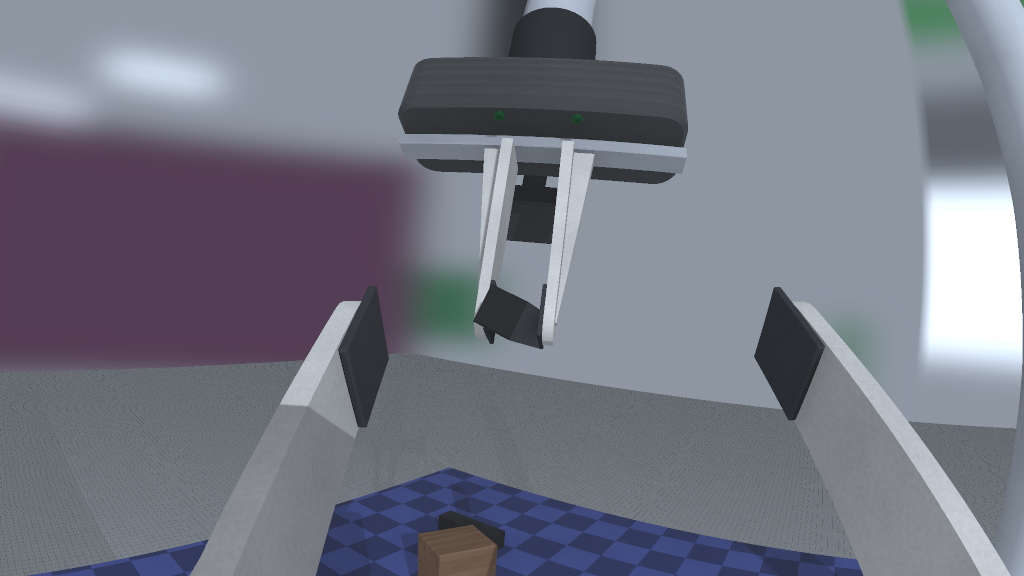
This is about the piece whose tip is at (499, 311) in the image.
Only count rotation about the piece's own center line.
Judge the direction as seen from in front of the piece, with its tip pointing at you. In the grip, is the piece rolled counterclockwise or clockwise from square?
Clockwise

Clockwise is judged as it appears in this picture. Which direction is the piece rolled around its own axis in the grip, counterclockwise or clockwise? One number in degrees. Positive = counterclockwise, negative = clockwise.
-21

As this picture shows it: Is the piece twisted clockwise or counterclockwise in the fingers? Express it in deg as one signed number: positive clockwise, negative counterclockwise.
21

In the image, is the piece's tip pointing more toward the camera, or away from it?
Toward
